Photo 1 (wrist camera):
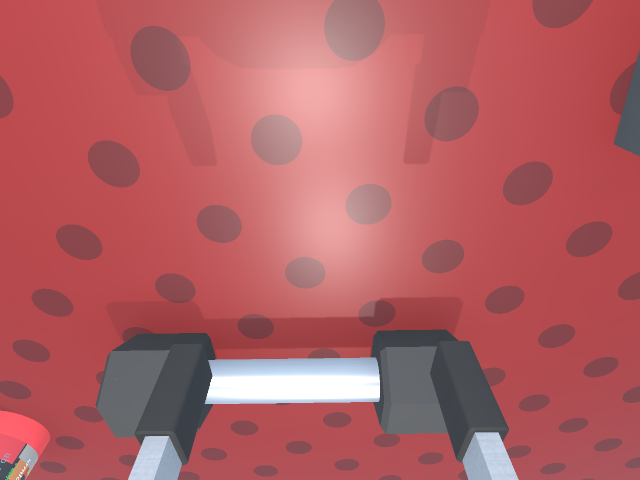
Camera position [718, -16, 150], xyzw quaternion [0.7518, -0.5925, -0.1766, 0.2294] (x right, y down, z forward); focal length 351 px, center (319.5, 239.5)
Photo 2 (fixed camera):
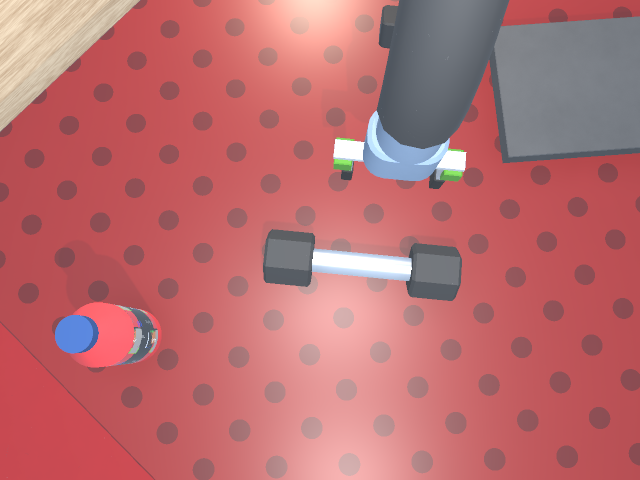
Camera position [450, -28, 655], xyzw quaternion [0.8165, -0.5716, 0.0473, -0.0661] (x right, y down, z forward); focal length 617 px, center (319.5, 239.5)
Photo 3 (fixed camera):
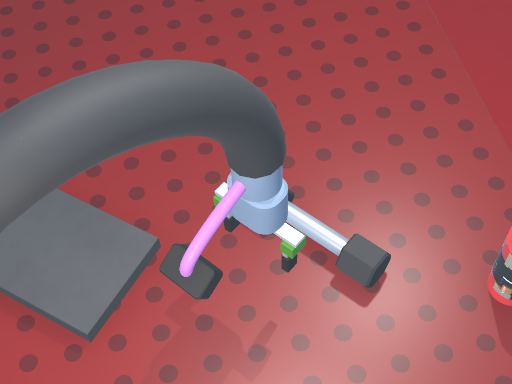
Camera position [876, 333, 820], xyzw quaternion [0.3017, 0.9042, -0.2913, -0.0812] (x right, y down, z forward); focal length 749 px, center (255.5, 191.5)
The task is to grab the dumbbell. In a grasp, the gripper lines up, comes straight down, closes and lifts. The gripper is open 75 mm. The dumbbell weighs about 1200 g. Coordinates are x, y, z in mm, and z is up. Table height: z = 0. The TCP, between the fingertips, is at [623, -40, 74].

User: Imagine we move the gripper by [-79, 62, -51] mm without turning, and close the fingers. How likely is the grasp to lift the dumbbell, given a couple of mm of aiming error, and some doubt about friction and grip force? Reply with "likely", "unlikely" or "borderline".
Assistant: borderline

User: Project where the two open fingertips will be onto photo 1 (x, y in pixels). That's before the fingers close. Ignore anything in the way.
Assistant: [109, 357] and [245, 355]
